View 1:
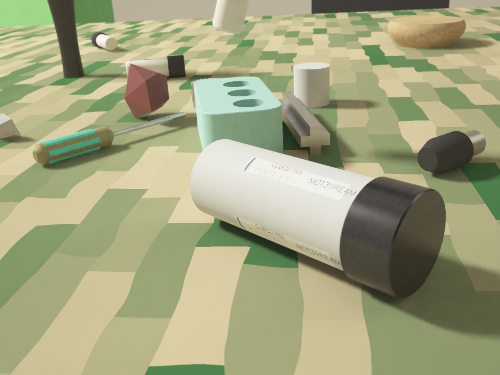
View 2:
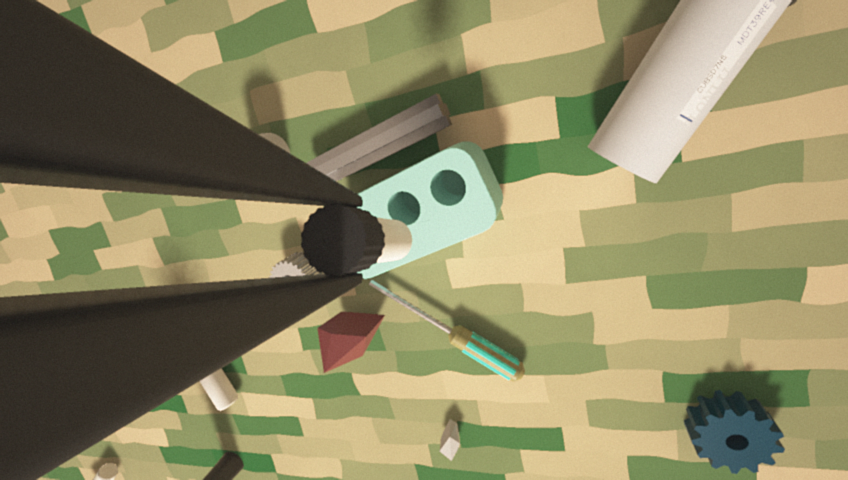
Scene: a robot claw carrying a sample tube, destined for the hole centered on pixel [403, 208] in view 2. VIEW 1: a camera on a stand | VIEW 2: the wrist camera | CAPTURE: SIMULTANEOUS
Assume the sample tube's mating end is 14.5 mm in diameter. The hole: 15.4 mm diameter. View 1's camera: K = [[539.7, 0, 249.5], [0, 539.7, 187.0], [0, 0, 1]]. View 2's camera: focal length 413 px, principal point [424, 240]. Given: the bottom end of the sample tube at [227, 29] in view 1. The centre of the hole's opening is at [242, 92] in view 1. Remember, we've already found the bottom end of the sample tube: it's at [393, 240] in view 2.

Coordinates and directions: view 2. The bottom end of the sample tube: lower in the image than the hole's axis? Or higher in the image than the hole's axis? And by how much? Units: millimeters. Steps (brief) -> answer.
Leading end at [393, 240], hole at [403, 208]
Gap along the axis ≈ 32.6 mm
Pushed straight in, it lands at [420, 216]
Its miss has a component of 6.9 px down in the image
Scale that way ≈ 2.22 px/mm
Offset = 6.9 / 2.22 = 3.1 mm
Answer: lower, 3.1 mm
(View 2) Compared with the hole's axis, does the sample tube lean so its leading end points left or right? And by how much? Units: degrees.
left, 1°
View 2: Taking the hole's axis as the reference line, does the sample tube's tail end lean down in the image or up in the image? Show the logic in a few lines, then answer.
Leading end at [393, 240]
30 mm back along its center line: [360, 240]
If it were straight, that would be at [358, 271]
The difference has a component of 29.9 px up in the image
At about 3.18 px/mm, that's 29.9 / 3.18 = 9.4 mm
Its tail end leans asin(9.4 / 30) = 18° that way, so its leading end points down in the image
Answer: up
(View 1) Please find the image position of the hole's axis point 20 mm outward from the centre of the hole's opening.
[240, 53]
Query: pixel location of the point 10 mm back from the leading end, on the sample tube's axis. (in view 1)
[231, 8]
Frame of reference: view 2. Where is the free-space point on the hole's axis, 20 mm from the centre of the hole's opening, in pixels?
[386, 220]
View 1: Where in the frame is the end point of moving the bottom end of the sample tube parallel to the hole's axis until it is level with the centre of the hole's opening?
[231, 96]
